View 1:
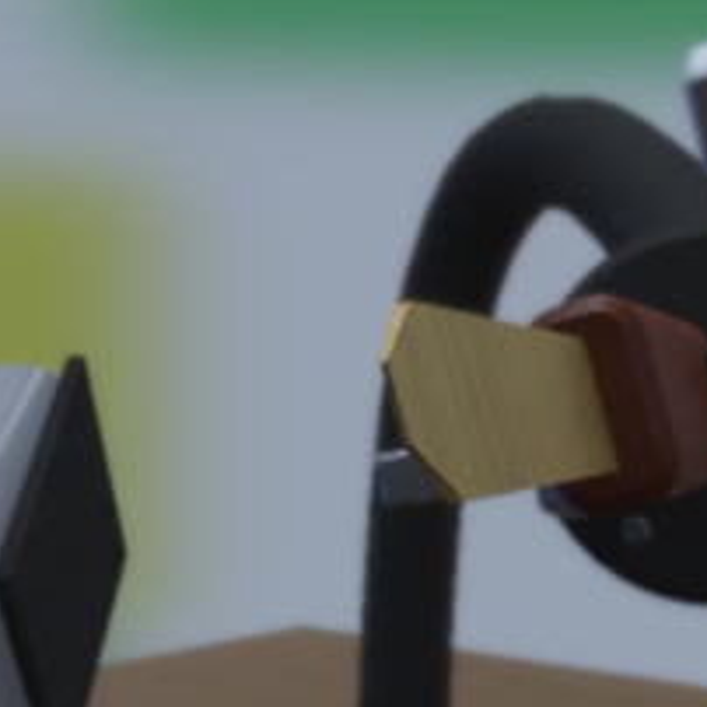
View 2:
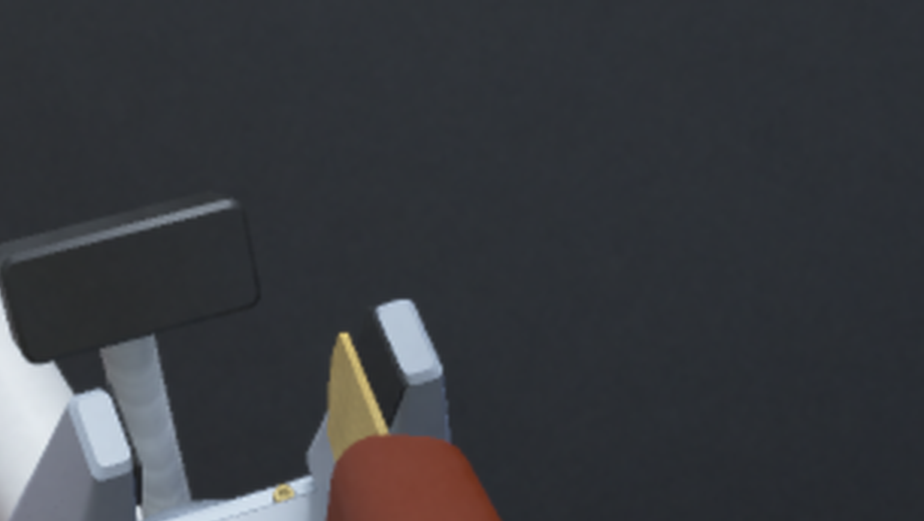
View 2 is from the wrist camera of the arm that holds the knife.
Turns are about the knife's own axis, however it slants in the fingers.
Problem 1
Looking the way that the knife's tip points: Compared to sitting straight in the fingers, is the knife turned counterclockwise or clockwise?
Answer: clockwise

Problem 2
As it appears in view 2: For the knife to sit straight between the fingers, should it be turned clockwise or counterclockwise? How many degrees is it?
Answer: counterclockwise, 4°

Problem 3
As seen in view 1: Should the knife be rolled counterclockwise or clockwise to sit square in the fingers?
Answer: clockwise
